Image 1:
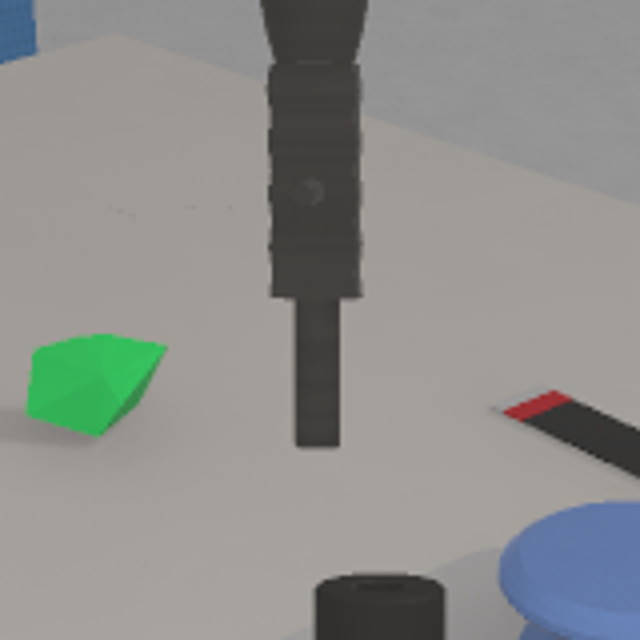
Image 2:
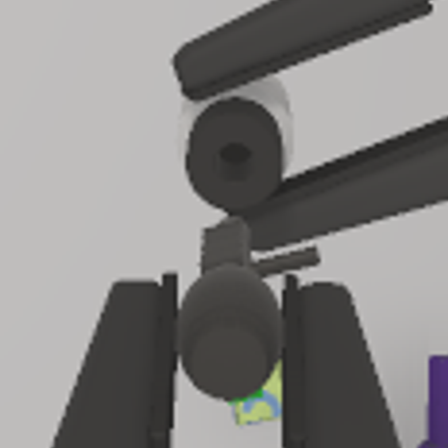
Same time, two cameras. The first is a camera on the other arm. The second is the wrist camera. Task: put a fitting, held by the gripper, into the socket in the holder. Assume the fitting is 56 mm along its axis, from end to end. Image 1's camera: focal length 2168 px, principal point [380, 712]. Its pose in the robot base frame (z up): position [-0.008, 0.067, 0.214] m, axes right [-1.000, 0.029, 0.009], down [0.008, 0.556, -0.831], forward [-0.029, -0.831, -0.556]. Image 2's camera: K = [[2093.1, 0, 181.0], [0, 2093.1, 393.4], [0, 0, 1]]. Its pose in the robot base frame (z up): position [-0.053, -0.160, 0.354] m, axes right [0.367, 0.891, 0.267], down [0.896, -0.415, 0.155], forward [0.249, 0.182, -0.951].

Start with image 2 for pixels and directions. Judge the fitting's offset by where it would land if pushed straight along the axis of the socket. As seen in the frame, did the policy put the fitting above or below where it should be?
Below

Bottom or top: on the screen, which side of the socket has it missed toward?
bottom

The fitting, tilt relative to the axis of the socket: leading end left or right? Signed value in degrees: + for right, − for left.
0

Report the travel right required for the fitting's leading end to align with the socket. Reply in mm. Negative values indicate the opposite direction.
+0.3
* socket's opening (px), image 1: [379, 585]
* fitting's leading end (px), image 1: [317, 446]
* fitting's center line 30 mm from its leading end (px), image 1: [314, 88]
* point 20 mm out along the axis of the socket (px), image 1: [379, 356]
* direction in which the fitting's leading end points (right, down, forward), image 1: [0.00, 0.96, 0.27]
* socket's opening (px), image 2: [234, 163]
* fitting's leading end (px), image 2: [231, 233]
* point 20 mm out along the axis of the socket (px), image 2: [234, 195]
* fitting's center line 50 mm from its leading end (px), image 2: [229, 346]
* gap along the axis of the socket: 11.9 mm
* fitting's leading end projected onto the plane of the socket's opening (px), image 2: [231, 213]
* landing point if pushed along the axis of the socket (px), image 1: [318, 580]
